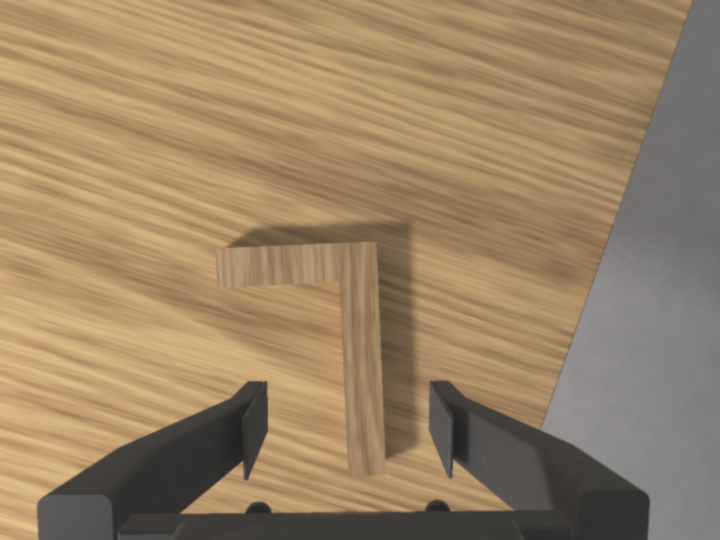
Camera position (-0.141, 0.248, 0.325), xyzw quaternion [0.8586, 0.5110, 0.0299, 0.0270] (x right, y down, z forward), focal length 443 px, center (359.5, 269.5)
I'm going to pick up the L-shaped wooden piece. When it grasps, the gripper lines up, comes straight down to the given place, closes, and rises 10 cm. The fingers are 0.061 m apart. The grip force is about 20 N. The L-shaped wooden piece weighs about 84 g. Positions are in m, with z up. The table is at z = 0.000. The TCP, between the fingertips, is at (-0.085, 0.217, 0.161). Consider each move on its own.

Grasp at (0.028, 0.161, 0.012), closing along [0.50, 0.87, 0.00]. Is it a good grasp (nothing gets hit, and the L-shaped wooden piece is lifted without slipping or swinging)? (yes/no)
no

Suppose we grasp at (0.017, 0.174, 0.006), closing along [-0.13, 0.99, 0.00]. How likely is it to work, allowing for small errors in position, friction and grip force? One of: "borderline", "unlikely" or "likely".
unlikely

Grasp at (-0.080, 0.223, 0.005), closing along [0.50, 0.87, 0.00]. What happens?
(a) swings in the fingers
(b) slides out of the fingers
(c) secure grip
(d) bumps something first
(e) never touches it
c

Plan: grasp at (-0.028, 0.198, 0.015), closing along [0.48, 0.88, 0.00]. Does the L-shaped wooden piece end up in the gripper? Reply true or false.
true

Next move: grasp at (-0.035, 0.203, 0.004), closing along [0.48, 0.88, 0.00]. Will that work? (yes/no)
yes

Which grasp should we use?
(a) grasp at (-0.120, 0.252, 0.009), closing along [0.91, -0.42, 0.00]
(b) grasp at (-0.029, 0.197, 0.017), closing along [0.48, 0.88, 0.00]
(b)

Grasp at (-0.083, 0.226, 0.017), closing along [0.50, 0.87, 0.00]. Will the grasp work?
Yes

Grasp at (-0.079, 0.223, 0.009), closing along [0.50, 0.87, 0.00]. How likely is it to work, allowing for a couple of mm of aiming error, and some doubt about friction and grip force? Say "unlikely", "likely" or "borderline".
likely

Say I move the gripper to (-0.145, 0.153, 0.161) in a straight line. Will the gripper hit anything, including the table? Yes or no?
No
